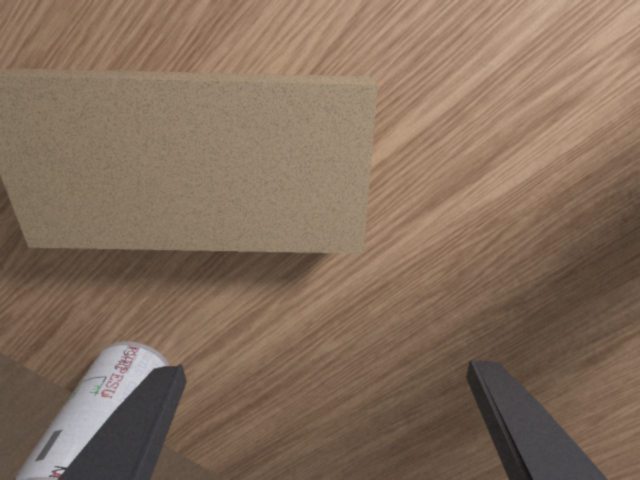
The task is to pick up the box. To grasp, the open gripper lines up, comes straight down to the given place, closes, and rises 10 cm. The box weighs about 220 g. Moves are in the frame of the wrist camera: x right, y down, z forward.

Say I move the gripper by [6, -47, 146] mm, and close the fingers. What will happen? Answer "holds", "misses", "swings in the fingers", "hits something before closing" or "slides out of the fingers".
hits something before closing

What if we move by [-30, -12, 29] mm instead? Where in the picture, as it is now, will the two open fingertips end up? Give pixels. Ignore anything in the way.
[132, 315] and [357, 311]

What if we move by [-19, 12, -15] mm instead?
[92, 438] and [414, 433]
